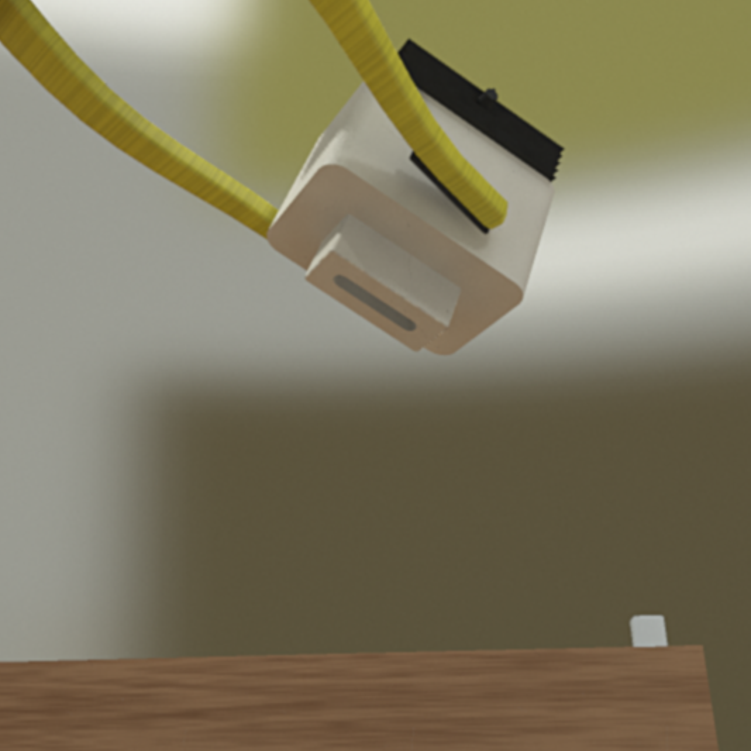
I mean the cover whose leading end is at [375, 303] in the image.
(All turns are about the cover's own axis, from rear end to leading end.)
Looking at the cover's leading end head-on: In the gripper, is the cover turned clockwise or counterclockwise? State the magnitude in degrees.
12 degrees counterclockwise

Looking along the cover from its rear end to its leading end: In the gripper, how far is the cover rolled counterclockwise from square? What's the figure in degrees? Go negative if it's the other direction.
-12

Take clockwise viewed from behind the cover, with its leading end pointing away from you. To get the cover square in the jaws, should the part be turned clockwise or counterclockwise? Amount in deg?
12 degrees counterclockwise
